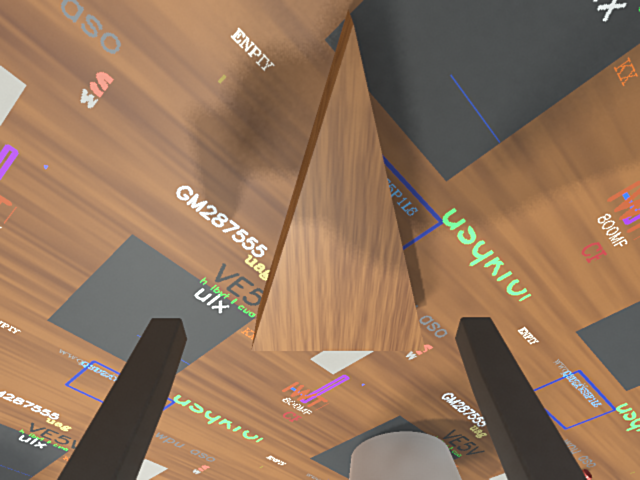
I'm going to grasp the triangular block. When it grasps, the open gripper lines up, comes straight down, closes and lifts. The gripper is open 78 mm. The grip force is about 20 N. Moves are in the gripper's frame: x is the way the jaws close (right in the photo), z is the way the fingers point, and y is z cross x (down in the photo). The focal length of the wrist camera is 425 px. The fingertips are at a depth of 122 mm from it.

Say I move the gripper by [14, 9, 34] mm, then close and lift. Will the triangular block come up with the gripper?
Yes

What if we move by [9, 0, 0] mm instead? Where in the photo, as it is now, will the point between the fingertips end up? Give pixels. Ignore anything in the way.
[352, 328]

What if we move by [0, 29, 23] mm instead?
[321, 335]
